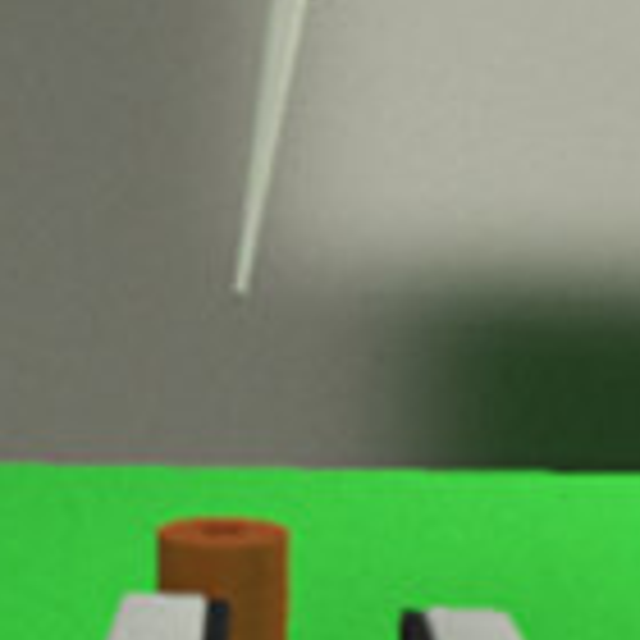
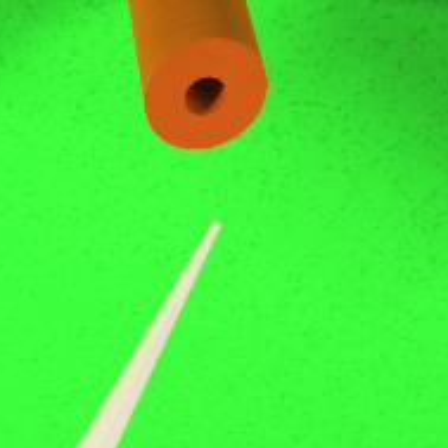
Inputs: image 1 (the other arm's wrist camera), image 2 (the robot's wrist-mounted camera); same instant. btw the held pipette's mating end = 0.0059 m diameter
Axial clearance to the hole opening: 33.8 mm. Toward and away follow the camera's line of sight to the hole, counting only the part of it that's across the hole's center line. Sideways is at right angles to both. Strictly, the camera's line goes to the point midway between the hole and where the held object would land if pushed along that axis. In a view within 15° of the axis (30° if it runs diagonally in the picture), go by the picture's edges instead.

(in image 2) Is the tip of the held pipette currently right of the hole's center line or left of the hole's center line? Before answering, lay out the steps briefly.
Leading end at [216, 224], hole at [205, 96]
Gap along the axis ≈ 33.8 mm
Pushed straight in, it lands at [190, 95]
Its miss has a component of 14.0 px left
Scale that way ≈ 6.56 px/mm
Offset = 14.0 / 6.56 = 2.1 mm
Answer: Left
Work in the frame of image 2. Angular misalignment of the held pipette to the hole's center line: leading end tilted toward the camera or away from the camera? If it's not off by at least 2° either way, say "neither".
Toward
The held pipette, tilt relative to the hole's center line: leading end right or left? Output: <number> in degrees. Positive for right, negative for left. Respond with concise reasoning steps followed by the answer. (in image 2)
Leading end at [216, 224]
30 mm back along its center line: [125, 394]
If it were straight, that would be at [245, 368]
The difference has a component of 125.9 px left
At about 7.82 px/mm, that's 125.9 / 7.82 = 16.1 mm
Its tail end leans asin(16.1 / 30) = 32° that way, so its leading end points right
Answer: 32
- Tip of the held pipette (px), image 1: [239, 295]
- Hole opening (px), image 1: [223, 530]
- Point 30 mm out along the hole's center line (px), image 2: [229, 209]
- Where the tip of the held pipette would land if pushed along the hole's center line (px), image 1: [236, 528]
